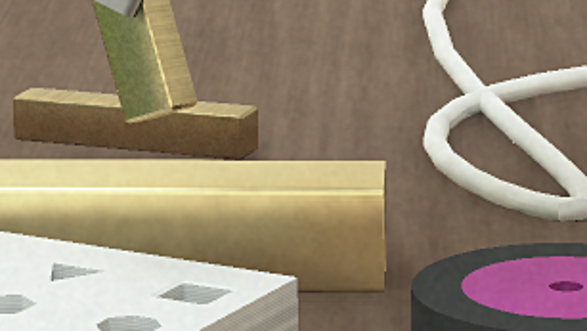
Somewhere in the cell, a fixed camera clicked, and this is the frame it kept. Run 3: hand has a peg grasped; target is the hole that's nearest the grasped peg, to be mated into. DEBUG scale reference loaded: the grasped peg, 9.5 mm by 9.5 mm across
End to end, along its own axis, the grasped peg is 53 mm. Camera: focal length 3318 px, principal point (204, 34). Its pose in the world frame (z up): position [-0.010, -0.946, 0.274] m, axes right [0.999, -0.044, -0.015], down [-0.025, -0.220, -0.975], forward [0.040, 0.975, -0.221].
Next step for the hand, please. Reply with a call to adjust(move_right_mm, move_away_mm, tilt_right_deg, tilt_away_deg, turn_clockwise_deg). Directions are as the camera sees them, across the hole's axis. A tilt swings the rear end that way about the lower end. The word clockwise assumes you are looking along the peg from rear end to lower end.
adjust(4.7, -0.6, 15, -17, 6)

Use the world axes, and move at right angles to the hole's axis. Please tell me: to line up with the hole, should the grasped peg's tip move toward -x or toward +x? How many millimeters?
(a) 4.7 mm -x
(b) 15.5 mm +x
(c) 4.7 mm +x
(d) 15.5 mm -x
c

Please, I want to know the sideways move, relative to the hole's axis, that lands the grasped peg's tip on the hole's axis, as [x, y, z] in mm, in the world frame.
[4.7, -0.8, 0.0]

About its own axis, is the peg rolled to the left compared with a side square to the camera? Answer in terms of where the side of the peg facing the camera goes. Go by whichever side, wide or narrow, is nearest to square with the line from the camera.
yes
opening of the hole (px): (194, 291)
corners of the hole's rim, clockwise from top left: (153, 295), (183, 280), (234, 288), (204, 303)
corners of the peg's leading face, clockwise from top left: (129, 123), (172, 110), (195, 106), (152, 119)
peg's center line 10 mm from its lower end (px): (146, 56)
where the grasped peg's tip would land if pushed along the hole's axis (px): (165, 291)
